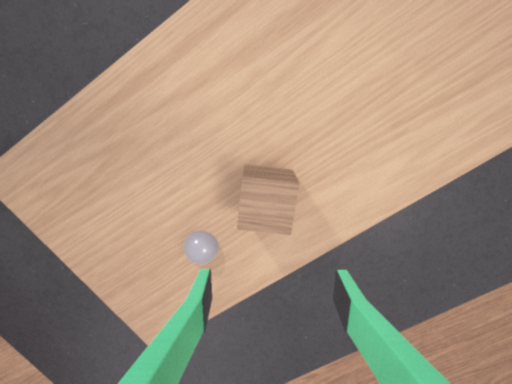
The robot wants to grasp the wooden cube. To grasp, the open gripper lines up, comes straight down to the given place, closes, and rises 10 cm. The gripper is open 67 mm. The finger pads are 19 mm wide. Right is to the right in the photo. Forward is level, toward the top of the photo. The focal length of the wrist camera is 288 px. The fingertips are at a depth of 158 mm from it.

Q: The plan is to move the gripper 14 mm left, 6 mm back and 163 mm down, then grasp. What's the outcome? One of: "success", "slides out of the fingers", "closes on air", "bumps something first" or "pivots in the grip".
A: bumps something first

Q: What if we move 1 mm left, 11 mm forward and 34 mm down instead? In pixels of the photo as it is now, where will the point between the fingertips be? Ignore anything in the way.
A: [269, 238]

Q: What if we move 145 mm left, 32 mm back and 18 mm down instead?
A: [43, 309]
